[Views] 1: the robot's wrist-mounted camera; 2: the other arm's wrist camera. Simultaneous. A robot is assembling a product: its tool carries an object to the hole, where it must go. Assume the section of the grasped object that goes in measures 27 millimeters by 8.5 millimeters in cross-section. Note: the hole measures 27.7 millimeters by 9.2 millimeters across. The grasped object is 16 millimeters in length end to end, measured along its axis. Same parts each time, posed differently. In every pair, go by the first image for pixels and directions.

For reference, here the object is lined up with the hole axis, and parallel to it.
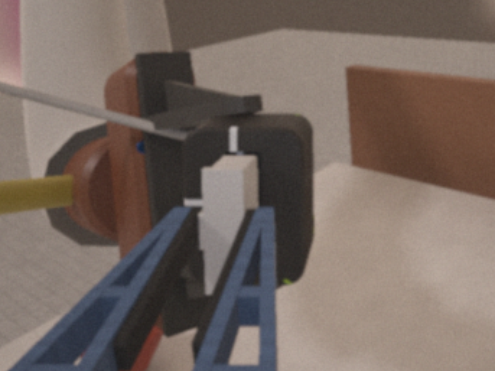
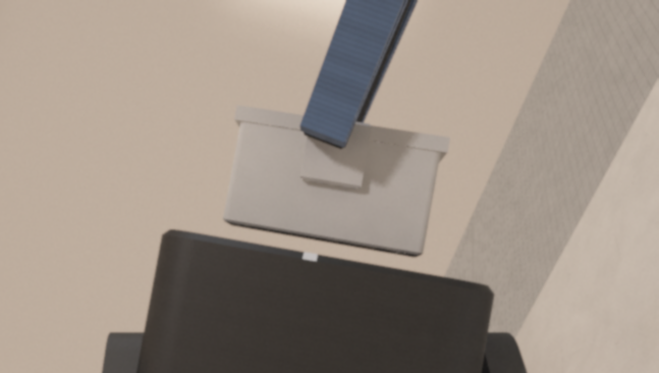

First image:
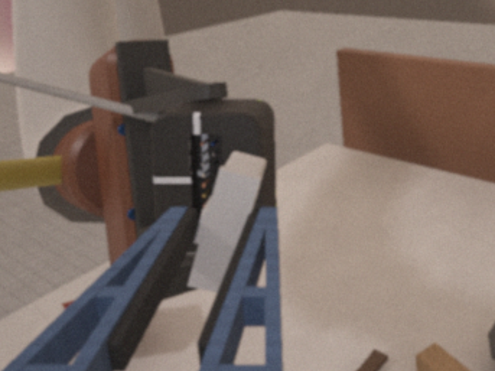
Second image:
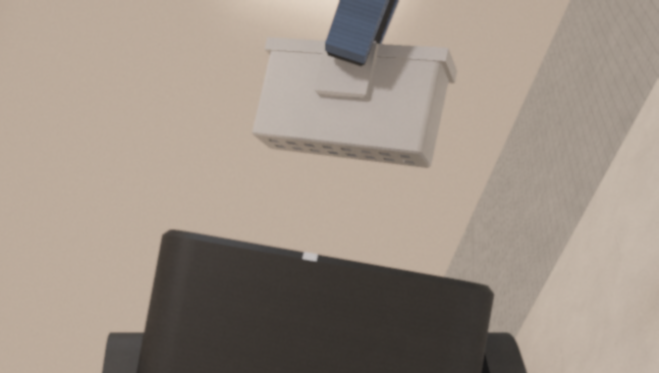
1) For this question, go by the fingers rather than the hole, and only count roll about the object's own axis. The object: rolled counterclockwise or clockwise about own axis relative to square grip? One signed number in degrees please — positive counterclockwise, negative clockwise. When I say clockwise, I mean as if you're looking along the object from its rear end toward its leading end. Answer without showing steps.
-17.0

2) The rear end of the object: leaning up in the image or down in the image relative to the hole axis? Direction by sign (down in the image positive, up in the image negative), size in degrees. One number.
2.0

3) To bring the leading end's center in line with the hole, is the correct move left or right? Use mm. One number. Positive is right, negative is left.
-12.6

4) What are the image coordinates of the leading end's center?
(236, 204)

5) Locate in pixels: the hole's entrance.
(207, 182)

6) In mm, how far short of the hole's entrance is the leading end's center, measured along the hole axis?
17.3 mm

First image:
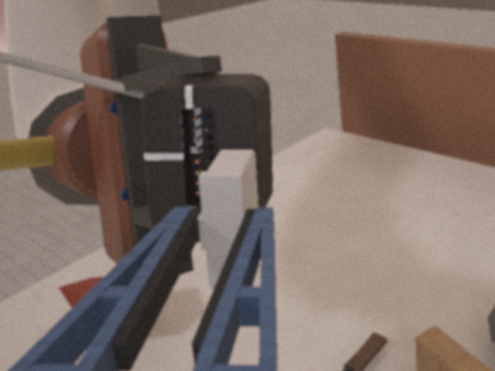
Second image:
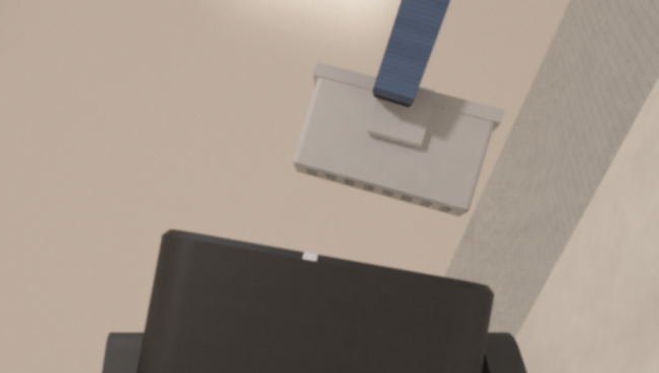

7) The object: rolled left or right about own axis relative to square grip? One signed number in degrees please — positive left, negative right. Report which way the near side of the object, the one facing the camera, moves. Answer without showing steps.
0.0

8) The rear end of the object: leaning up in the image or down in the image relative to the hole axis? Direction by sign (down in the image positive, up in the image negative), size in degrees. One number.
6.3

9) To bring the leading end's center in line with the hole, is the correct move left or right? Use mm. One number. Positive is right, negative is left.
-13.6

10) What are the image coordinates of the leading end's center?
(240, 199)

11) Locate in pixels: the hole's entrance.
(200, 158)

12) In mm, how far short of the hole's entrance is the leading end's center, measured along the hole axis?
12.3 mm

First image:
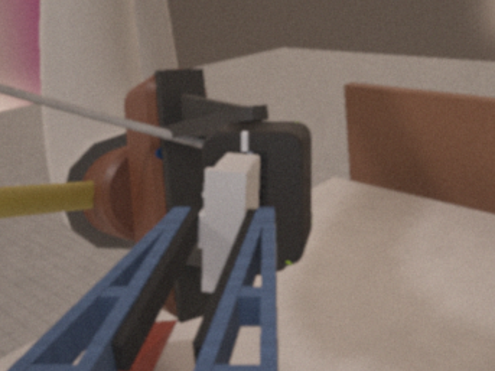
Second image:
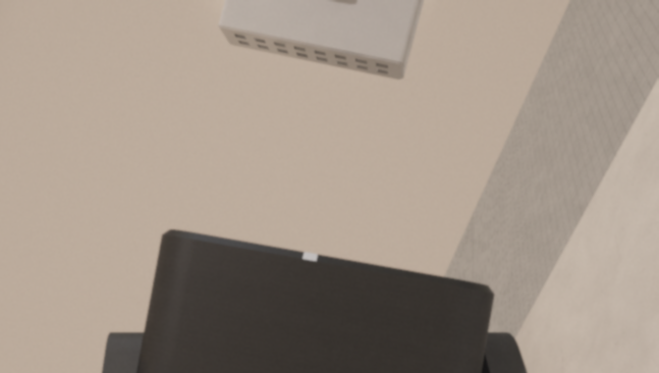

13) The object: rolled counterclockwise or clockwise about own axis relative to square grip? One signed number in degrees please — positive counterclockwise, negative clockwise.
-3.9

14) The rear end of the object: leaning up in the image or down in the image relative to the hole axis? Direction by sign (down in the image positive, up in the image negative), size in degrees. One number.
4.7

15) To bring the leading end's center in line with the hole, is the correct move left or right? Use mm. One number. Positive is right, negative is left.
-3.7

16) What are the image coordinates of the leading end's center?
(241, 205)

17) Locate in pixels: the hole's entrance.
(252, 196)

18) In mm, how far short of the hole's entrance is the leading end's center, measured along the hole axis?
29.1 mm

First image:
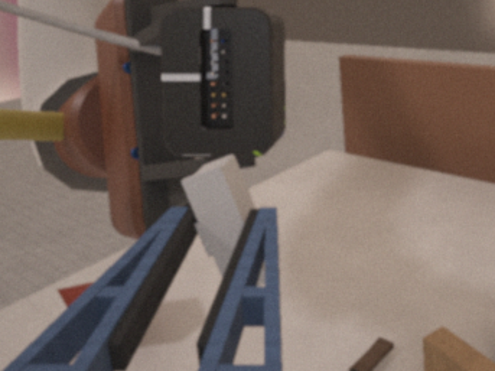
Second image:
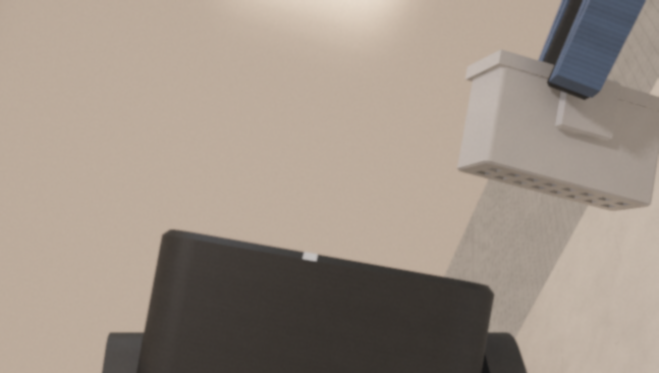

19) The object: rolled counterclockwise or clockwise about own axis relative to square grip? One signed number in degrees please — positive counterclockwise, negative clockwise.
20.5

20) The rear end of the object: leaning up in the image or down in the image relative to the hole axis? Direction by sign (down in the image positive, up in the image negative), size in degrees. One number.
0.6

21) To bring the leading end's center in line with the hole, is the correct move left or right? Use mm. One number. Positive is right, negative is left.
-9.4

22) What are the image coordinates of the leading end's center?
(238, 208)

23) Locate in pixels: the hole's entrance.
(216, 79)

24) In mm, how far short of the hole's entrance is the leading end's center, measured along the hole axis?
16.2 mm

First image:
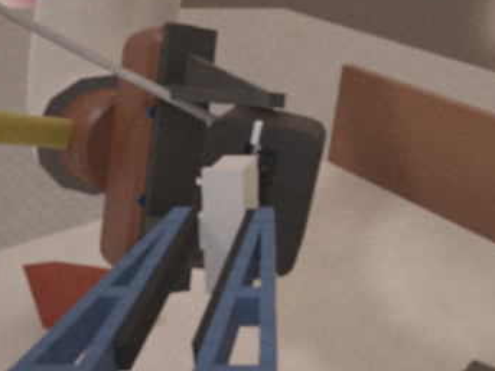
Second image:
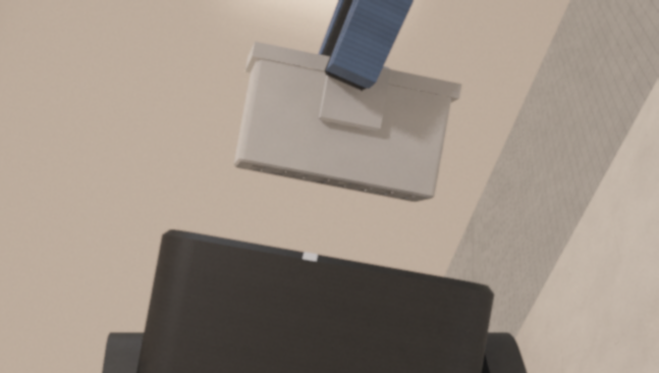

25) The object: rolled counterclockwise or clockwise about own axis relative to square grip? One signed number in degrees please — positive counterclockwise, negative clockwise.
0.0

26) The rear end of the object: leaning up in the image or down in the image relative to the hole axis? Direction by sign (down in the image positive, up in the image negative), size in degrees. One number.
0.0

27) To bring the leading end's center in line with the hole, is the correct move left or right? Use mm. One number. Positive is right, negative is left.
0.3

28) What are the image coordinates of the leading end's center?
(241, 208)

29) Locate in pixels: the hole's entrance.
(251, 194)

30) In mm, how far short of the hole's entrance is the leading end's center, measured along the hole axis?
10.6 mm
